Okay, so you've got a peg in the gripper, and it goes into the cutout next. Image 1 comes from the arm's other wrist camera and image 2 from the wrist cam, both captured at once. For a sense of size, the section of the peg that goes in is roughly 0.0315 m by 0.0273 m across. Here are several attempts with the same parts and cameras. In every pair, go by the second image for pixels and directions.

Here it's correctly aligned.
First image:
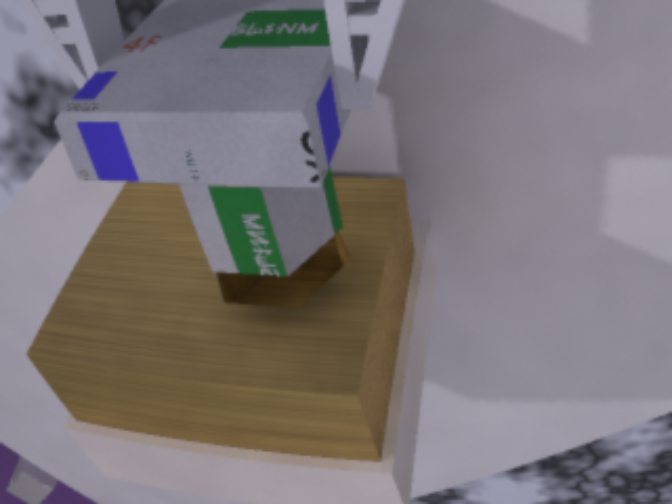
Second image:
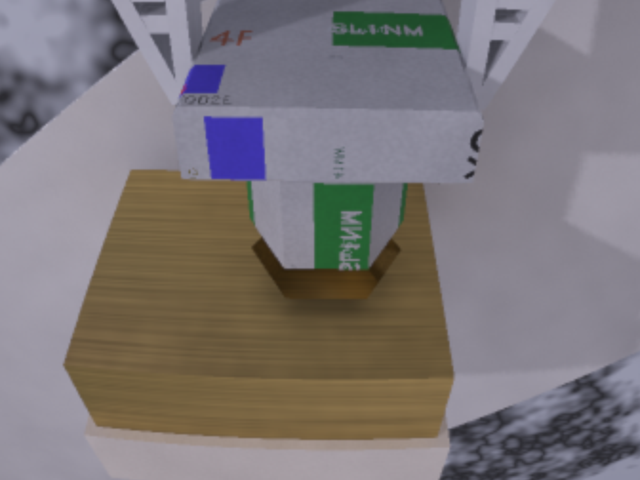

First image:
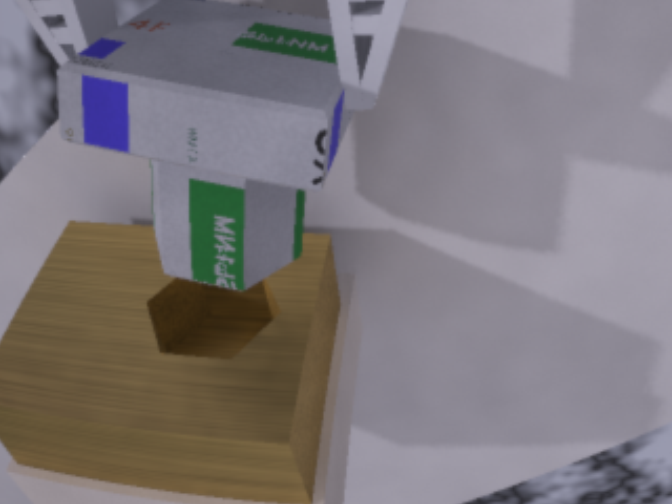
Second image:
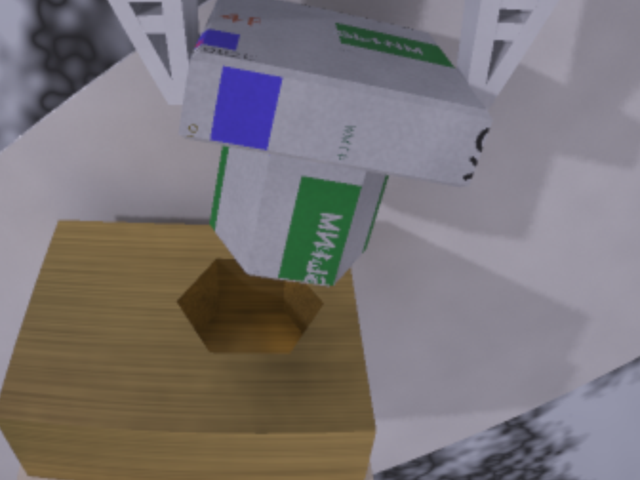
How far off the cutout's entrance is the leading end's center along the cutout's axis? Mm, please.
18.5 mm

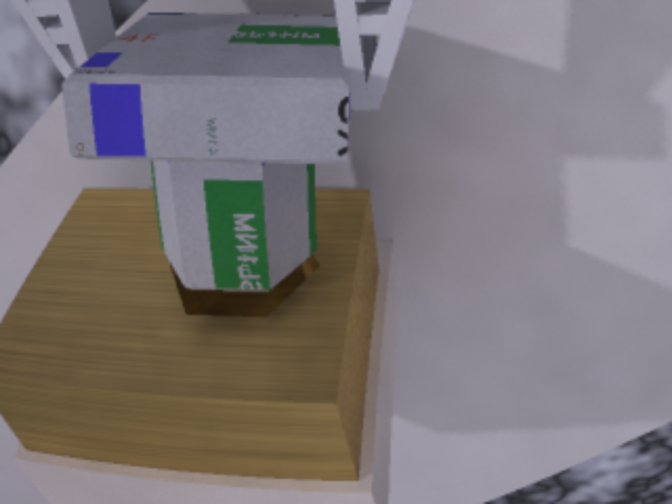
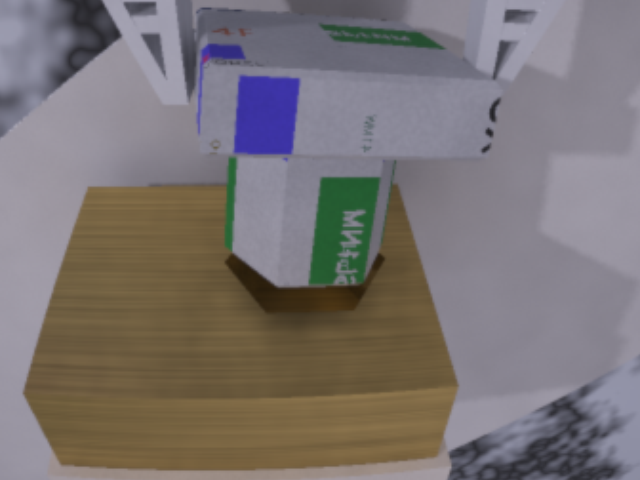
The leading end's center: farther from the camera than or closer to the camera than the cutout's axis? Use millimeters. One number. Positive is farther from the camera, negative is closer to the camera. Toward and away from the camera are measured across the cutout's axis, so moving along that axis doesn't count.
0.0
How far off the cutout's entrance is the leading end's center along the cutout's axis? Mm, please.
2.8 mm

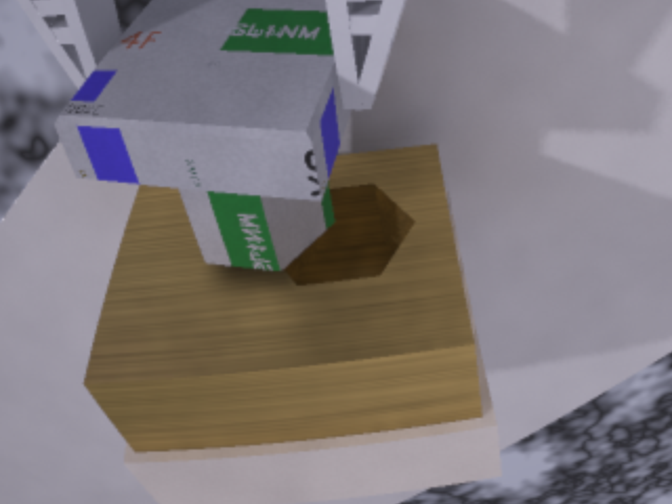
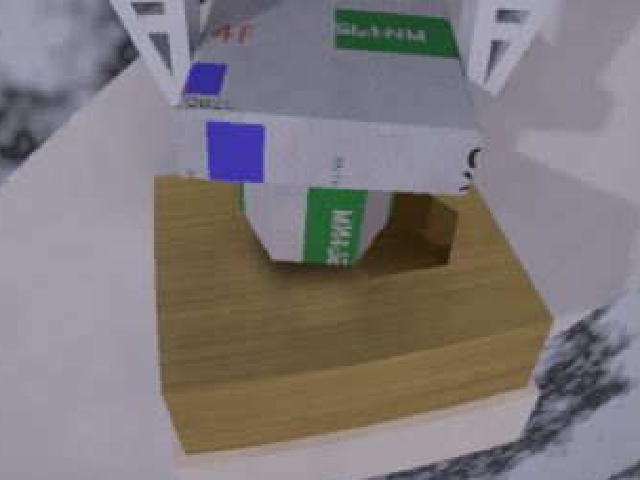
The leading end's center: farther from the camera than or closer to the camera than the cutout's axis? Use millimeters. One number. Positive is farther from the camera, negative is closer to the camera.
-1.3
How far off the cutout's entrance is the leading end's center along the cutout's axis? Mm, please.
2.8 mm

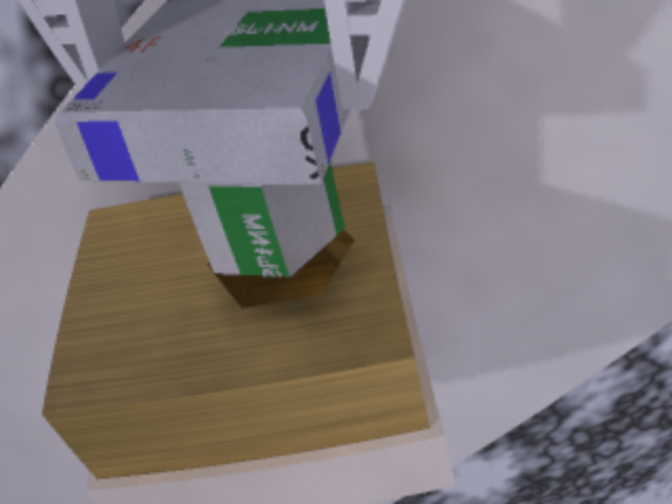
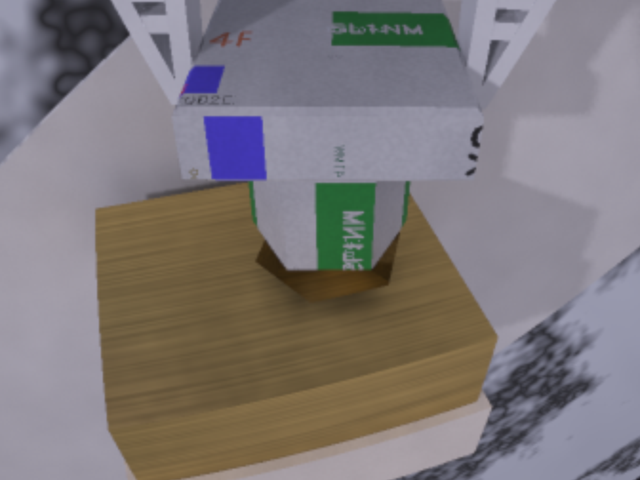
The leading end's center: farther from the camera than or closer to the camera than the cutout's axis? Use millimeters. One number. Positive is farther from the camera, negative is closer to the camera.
0.0
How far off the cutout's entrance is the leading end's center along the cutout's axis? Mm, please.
6.1 mm
